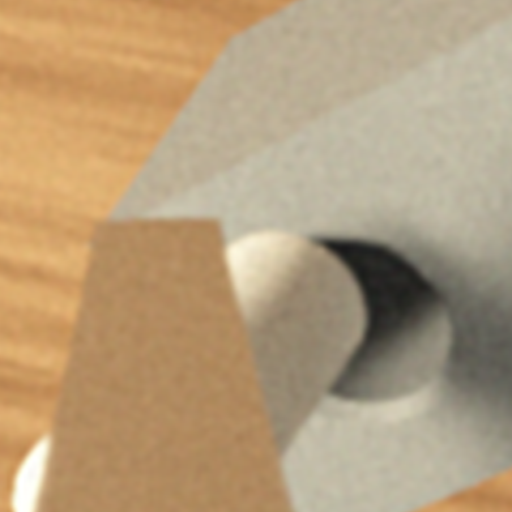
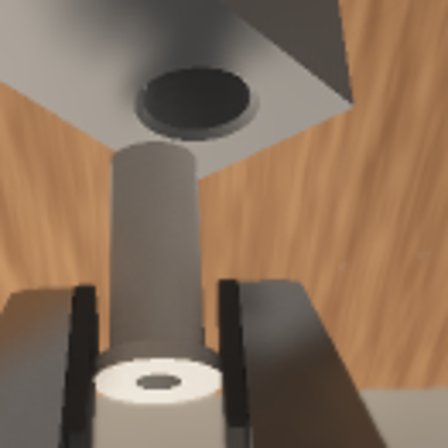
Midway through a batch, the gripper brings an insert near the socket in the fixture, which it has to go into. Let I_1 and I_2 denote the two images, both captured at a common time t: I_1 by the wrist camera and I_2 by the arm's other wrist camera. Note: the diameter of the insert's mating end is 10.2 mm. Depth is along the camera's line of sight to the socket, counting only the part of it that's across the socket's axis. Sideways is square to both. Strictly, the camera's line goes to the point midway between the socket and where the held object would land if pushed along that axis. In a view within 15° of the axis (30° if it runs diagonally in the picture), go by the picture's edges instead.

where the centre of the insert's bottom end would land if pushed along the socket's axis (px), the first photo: (316, 254)
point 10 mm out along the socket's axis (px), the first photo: (308, 413)
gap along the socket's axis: 6 mm
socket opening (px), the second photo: (197, 105)
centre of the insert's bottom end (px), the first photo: (289, 303)
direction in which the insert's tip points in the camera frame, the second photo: [-0.02, -0.81, 0.58]
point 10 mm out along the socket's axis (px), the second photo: (200, 178)
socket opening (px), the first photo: (351, 330)
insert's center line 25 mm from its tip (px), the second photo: (158, 374)
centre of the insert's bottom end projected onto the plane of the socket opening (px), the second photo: (152, 120)
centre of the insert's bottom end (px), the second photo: (153, 163)
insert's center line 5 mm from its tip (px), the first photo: (260, 343)
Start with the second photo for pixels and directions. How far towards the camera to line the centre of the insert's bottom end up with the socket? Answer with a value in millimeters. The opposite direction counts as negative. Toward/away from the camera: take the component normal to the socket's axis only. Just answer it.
3
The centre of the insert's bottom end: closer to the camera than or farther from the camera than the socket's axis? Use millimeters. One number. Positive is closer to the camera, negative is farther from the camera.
-3
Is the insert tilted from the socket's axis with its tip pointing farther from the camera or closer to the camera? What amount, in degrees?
closer, 4°
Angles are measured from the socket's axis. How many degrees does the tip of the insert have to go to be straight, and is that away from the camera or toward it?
4°, away from the camera
